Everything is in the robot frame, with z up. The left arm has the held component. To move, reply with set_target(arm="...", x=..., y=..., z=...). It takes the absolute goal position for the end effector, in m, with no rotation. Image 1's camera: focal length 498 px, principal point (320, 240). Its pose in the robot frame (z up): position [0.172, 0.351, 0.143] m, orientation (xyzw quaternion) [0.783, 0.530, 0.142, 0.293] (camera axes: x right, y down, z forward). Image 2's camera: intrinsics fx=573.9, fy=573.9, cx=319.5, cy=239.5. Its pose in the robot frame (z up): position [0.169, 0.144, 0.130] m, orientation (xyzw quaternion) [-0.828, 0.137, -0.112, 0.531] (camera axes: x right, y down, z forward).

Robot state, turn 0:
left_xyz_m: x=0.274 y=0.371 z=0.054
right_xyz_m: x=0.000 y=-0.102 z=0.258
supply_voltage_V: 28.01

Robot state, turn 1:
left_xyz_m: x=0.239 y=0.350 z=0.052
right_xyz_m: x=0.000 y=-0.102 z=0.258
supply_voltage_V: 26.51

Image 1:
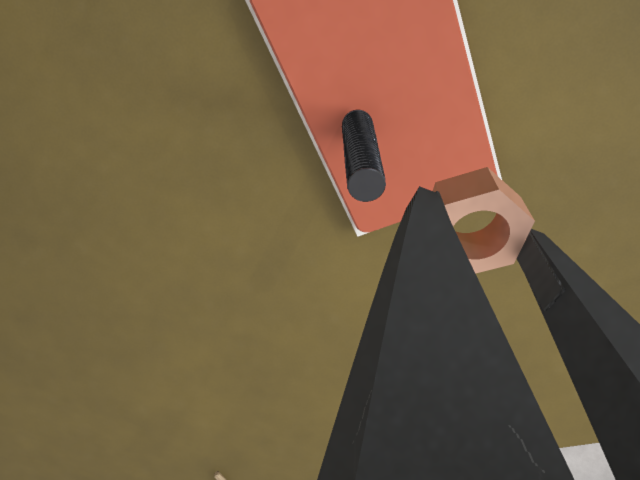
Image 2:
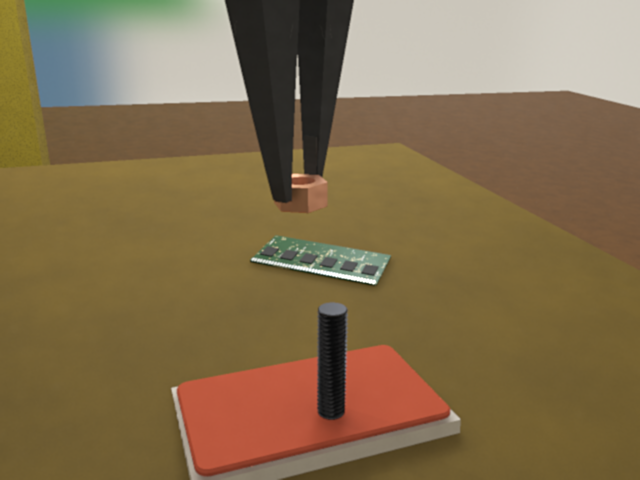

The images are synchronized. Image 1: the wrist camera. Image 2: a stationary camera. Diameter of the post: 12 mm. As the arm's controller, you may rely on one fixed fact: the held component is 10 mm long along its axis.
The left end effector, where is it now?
x=0.239 y=0.350 z=0.052
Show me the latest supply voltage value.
26.51 V
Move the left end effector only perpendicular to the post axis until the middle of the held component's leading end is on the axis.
set_target(arm="left", x=0.244, y=0.327, z=0.054)
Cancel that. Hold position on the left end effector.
set_target(arm="left", x=0.239, y=0.350, z=0.052)
